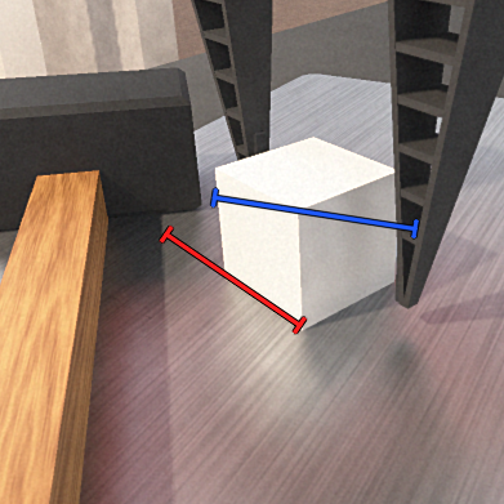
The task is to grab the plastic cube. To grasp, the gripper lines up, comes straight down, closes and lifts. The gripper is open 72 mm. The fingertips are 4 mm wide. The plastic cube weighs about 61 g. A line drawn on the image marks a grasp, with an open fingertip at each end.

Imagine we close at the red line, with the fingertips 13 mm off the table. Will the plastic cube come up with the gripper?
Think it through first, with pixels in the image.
Open fingertips: [166, 234] and [299, 325]
Way in: clear.
Between the pads: nothing. They close 8 mm to the side of it.
Answer: No.
